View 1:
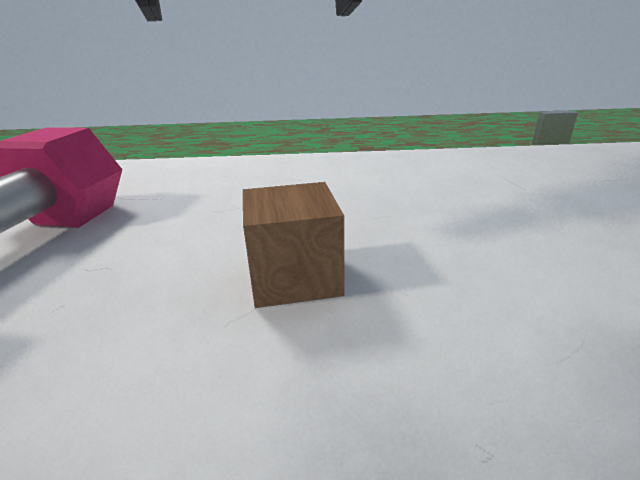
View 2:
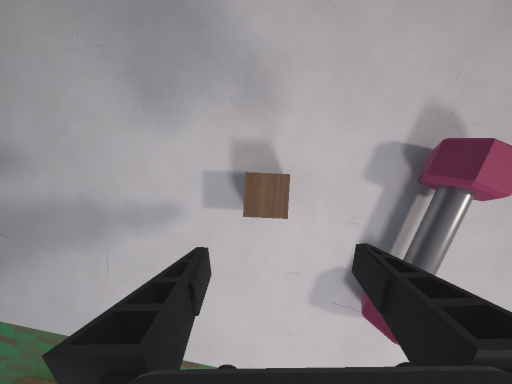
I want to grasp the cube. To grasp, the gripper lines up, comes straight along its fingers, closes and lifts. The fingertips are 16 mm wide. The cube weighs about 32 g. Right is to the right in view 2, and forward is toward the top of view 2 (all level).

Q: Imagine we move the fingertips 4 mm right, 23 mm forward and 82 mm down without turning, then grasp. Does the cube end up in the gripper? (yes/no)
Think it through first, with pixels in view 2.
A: Open fingertips: [237, 198] and [313, 196]
Their height above the table: 23 mm
Way in: clear.
The fingers overlap it by 17 mm from their tips.
Width at the pads: 37 mm
Once gripped, the pads press on it head-on.
Weight: about 32 g
Center of mass: [265, 194]
The pads can hold that.
Answer: yes

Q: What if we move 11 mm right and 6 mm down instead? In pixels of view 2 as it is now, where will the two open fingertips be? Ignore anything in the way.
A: [234, 255] and [368, 252]

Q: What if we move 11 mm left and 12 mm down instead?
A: [196, 251] and [321, 248]

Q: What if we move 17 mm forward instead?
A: [209, 227] and [354, 223]

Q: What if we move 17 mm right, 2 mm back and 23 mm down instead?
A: [248, 247] and [362, 245]

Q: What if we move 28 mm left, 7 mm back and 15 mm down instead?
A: [168, 261] and [290, 259]

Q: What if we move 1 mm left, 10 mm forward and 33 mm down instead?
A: [221, 224] and [327, 222]

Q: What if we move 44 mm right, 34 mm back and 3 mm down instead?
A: [298, 324] and [435, 321]
